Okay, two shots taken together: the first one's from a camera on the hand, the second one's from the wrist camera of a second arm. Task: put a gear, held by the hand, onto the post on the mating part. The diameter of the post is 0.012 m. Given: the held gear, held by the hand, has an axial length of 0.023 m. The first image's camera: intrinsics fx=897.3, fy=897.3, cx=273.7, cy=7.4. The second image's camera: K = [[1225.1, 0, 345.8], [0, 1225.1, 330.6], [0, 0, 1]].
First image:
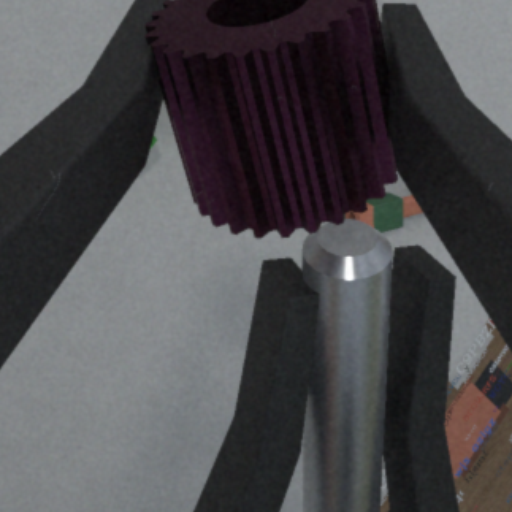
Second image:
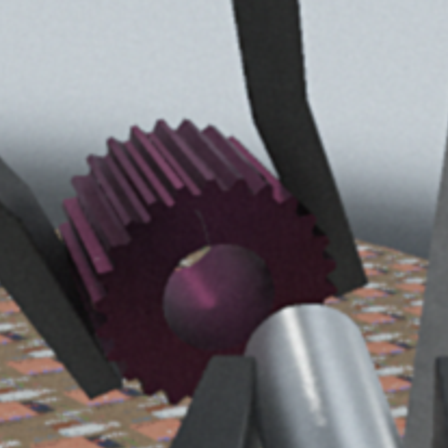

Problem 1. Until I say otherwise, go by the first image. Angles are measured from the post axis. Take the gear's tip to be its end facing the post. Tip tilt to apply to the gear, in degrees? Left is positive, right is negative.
+11°
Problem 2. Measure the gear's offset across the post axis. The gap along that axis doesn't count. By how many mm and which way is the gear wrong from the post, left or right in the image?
7 mm left
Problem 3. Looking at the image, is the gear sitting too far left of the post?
Yes
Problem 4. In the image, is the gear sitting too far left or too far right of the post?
Left
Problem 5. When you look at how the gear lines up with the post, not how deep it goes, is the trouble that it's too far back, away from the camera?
No
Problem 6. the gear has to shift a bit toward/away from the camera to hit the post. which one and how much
away, 3 mm
